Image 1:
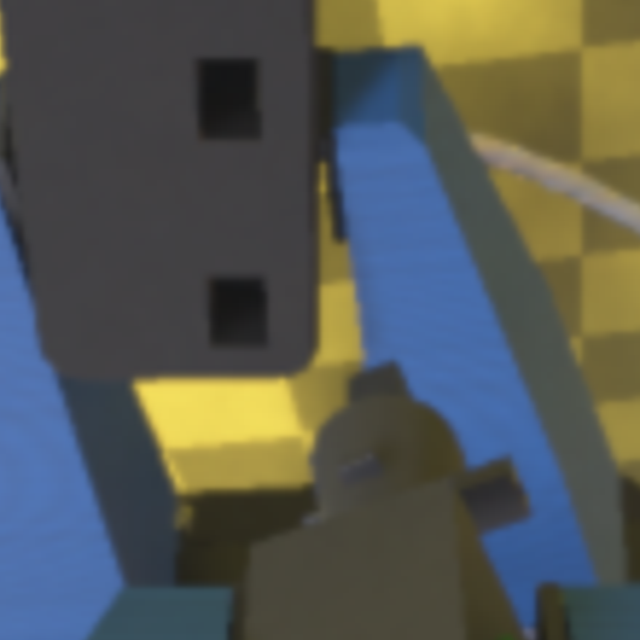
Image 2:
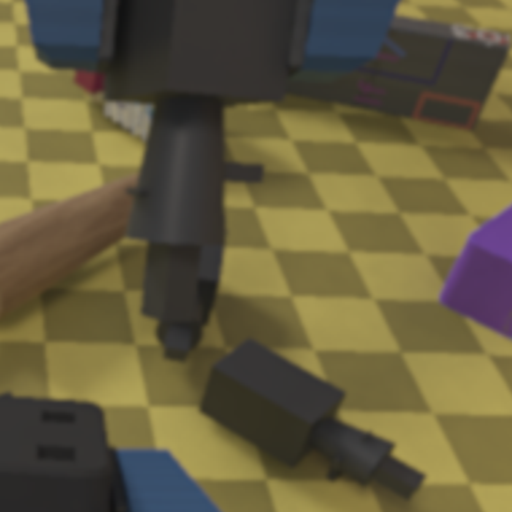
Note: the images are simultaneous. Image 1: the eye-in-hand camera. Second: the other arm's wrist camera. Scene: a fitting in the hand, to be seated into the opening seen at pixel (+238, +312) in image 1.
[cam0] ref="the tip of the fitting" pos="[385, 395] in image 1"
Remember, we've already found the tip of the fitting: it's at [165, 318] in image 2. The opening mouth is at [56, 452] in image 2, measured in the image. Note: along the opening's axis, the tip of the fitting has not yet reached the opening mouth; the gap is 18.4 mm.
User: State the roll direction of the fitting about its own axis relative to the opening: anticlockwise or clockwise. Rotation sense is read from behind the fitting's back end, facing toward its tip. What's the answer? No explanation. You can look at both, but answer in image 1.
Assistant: Anticlockwise
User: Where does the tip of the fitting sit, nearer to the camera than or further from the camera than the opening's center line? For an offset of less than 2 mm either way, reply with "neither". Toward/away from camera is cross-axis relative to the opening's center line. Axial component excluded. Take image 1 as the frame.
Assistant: Nearer
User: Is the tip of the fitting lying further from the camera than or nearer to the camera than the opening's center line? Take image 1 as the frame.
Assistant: Nearer
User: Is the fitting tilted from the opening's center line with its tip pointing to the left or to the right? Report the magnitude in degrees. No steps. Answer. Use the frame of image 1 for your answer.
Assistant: 0.0°
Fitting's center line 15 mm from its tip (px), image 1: [390, 502]
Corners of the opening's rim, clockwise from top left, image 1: [207, 277], [265, 277], [267, 346], [211, 346]
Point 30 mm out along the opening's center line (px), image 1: [225, 508]
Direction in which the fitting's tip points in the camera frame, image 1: [-0.01, -0.67, 0.74]
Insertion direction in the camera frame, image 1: [-0.01, -0.67, 0.74]
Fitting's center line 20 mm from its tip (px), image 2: [183, 157]
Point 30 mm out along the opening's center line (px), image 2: [72, 222]
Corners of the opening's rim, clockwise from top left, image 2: [38, 444], [75, 446], [75, 461], [36, 458]
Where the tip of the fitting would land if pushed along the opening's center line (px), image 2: [151, 452]
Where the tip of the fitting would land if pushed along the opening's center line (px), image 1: [381, 282]
